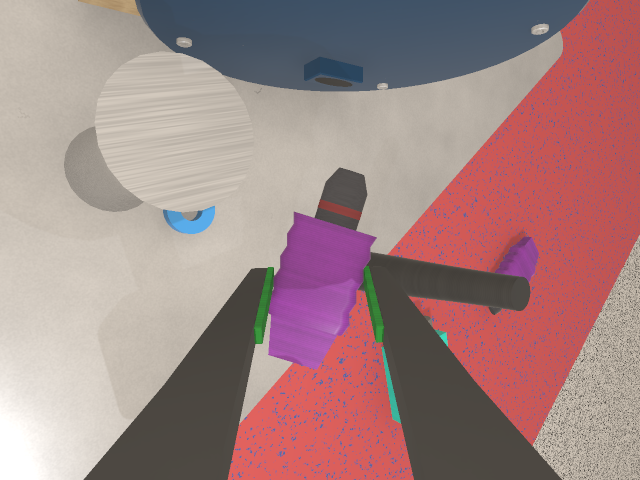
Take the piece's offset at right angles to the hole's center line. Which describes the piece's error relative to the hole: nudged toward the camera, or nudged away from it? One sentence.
It's nudged toward the camera.
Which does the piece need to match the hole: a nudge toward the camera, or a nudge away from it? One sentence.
It needs a nudge away from the camera.
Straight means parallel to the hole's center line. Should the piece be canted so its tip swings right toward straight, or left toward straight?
Left
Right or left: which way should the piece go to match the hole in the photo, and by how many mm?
Left, 5 mm
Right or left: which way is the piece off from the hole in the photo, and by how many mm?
Right, 5 mm
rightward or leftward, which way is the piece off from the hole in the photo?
rightward
